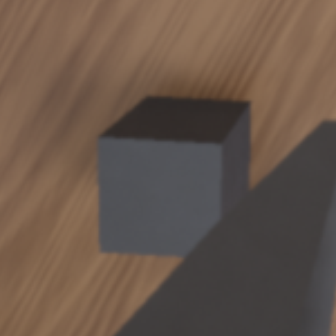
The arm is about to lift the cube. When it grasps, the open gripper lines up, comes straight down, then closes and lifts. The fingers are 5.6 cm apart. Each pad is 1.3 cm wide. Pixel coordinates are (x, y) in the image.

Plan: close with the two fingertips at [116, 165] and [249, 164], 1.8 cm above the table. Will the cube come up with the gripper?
Yes
